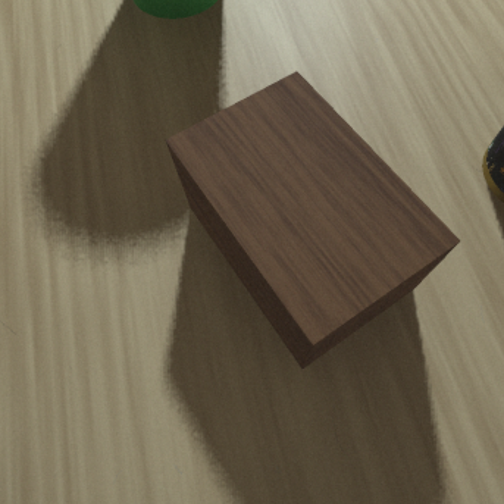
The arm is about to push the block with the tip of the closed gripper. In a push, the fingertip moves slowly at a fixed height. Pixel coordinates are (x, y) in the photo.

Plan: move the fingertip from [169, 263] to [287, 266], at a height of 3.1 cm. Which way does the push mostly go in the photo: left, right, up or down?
right

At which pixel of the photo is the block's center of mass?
[299, 221]

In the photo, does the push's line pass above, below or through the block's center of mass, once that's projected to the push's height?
Below it

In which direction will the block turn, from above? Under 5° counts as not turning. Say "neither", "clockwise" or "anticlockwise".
anticlockwise
